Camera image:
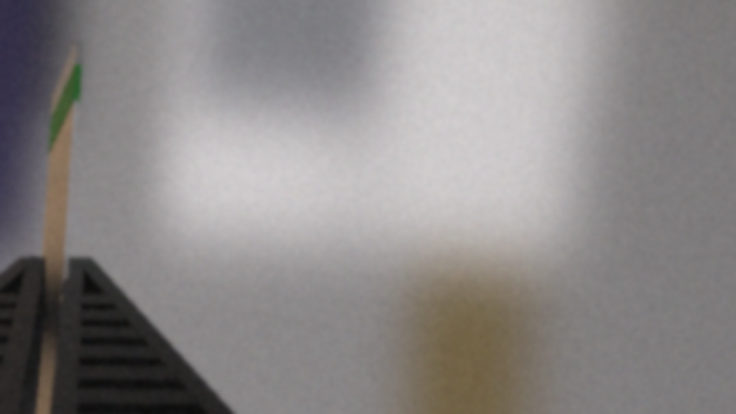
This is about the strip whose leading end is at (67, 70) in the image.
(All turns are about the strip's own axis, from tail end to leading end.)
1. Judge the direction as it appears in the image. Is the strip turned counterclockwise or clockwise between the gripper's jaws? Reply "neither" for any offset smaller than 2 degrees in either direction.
clockwise
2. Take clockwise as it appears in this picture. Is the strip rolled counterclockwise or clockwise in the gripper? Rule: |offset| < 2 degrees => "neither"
clockwise
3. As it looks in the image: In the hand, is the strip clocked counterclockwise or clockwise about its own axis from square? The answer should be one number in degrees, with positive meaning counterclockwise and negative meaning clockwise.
-15
